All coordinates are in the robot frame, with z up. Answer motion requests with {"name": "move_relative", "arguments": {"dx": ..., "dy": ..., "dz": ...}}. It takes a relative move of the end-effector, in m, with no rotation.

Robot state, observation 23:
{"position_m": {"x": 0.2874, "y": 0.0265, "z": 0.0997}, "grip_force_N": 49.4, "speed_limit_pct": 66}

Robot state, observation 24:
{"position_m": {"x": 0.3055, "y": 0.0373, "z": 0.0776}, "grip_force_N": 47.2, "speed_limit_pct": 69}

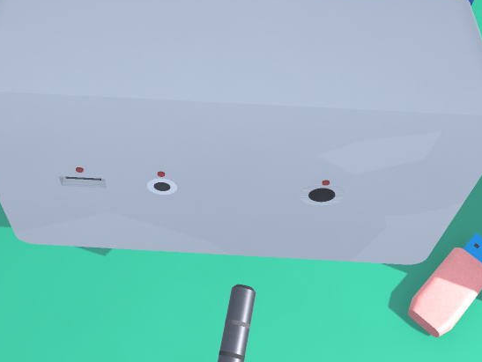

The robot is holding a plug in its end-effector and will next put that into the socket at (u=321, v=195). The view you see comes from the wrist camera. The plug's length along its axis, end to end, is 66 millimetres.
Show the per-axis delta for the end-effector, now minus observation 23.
{"x": 0.0181, "y": 0.0108, "z": -0.0221}
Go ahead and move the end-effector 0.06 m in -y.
{"name": "move_relative", "arguments": {"dx": 0.0000, "dy": -0.0600, "dz": 0.0000}}
